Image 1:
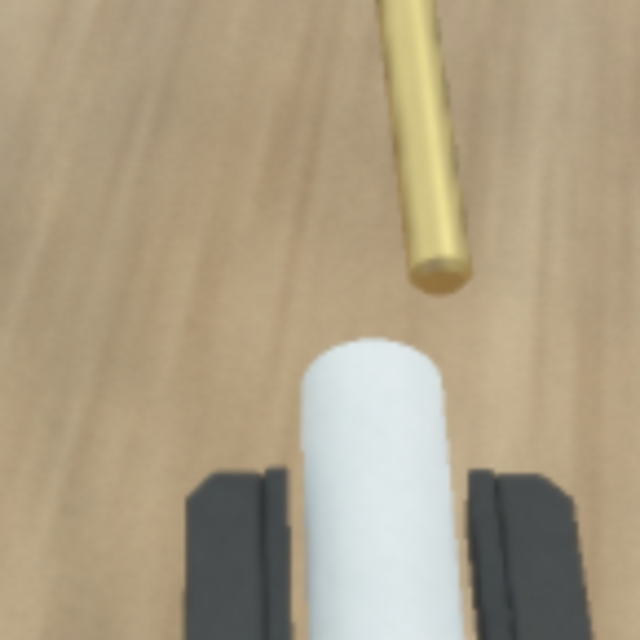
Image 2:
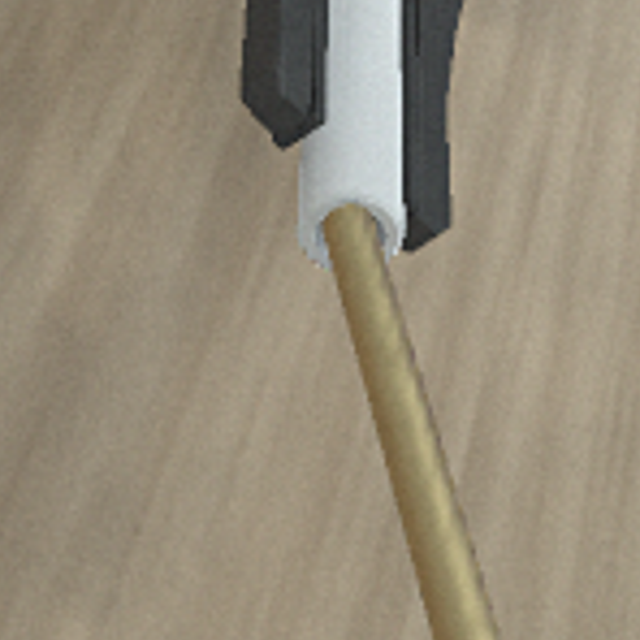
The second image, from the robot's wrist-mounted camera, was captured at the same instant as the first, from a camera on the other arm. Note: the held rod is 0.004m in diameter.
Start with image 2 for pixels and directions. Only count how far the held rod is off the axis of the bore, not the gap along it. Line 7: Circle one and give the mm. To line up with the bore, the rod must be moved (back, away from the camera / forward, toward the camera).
Back, away from the camera, 5.7 mm
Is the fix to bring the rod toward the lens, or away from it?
Away from the lens, 5.7 mm.
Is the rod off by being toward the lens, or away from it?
Toward the lens, 5.7 mm.
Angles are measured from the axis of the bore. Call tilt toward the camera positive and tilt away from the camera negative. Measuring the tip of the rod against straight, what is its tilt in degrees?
-5°
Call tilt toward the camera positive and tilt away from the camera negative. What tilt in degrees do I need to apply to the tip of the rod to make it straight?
+5°
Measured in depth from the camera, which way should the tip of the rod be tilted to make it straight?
Toward the camera
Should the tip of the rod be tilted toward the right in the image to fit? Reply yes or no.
yes
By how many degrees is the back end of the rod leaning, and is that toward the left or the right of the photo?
10°, toward the right.
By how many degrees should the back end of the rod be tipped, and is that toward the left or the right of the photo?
10°, toward the left.
